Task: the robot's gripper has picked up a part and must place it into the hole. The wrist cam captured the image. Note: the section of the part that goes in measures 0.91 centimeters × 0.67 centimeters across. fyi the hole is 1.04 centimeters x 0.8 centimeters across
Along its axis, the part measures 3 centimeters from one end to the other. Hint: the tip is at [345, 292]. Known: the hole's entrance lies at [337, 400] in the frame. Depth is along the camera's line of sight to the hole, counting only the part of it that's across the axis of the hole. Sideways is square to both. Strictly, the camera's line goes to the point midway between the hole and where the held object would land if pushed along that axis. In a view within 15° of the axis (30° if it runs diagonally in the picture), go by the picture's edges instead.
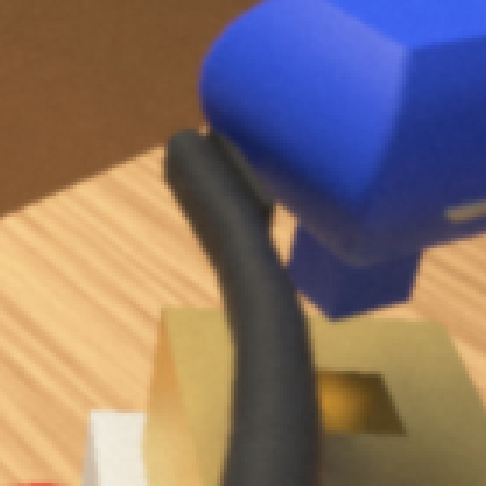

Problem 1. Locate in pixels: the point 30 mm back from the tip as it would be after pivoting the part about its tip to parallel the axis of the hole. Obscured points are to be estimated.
[411, 15]
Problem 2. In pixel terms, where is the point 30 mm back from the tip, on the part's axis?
[414, 7]
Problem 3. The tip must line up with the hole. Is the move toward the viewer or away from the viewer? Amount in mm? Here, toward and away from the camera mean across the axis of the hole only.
toward, 4.2 mm
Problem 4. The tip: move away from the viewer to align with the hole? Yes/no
no
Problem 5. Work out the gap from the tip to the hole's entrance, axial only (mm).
9.5 mm
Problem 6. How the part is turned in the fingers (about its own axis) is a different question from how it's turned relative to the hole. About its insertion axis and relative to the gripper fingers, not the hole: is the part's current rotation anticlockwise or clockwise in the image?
anticlockwise
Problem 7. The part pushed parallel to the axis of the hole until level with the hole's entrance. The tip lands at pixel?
[327, 366]
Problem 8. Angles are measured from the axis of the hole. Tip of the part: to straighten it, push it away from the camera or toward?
Away
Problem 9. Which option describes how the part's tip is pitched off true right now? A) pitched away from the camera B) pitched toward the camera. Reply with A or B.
B
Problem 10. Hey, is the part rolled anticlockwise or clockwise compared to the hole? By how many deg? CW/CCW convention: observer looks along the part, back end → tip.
anticlockwise, 25 degrees
